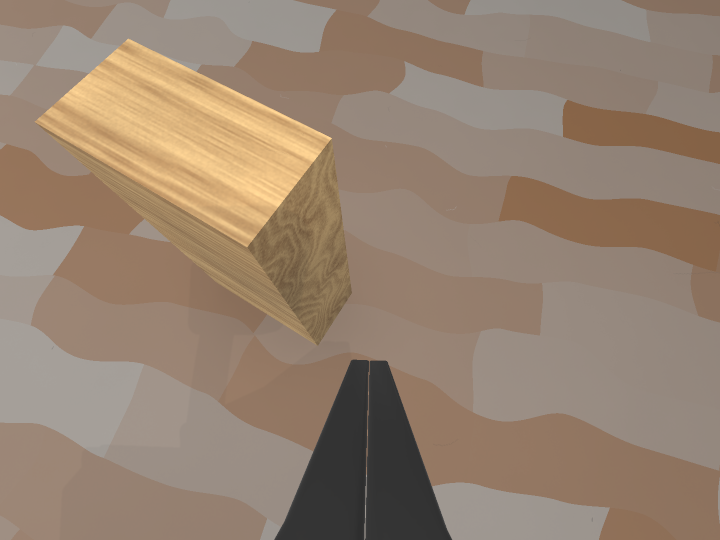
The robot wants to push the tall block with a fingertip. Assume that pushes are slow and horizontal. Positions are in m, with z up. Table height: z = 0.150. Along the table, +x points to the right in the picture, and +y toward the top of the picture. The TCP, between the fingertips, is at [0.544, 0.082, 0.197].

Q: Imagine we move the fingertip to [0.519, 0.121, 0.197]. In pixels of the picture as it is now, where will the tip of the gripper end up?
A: [302, 267]

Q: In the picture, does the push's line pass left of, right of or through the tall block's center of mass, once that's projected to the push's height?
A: Right of it

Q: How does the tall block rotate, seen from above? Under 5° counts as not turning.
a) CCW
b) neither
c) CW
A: a

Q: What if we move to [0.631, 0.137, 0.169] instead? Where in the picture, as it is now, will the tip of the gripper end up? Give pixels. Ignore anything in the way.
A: [554, 256]
